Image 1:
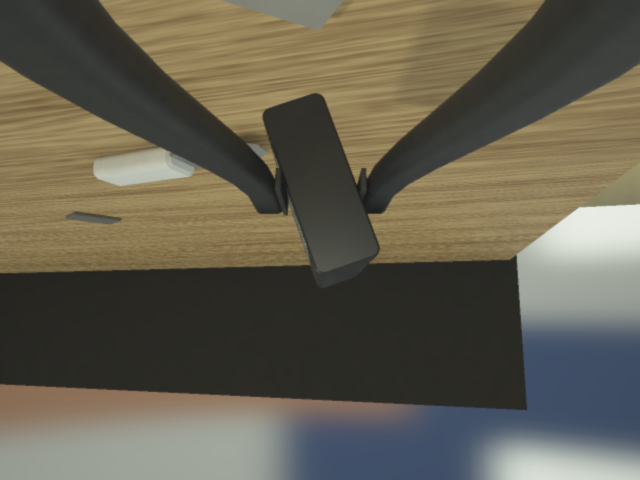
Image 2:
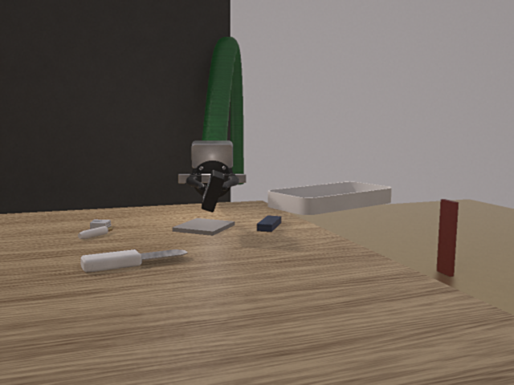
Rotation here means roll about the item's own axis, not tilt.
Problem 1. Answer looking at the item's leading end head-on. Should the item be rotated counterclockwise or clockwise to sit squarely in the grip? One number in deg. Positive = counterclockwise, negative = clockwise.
19
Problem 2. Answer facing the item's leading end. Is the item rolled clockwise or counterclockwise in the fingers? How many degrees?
clockwise, 19°
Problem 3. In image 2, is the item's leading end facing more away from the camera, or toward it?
toward
